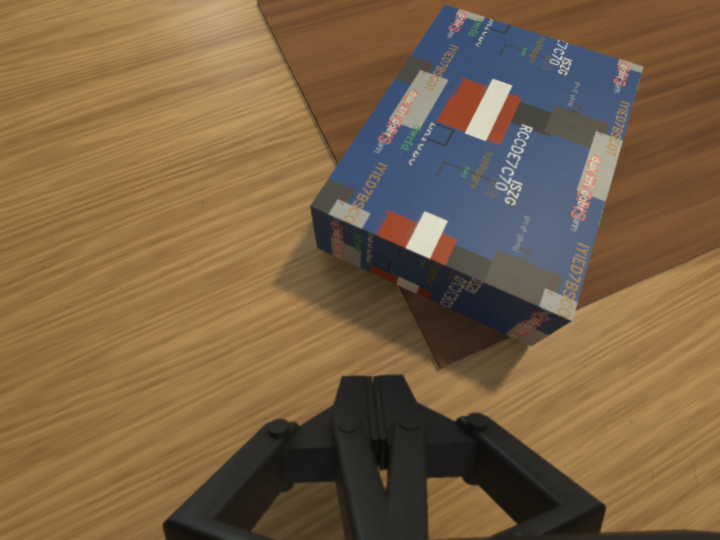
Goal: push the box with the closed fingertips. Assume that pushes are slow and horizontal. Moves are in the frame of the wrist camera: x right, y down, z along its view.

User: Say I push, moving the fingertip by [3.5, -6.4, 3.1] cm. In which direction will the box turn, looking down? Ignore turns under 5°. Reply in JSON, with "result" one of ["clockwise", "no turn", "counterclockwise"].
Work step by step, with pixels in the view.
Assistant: The push goes from [372, 389] to [466, 183].
In the view, it goes mostly up.
The center of mass is at [483, 155]. Projected to the push's height, it's at [486, 148].
The push's line passes through the center of mass.
Pushing up, through the center of mass, slides it with almost no turn.
Answer: {"result": "no turn"}
